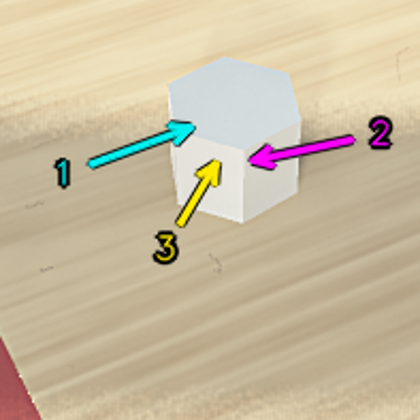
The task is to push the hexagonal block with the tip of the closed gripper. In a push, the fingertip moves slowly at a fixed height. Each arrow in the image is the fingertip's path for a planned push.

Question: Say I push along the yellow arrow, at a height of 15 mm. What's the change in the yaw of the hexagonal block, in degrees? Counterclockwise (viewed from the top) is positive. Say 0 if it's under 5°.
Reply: 0
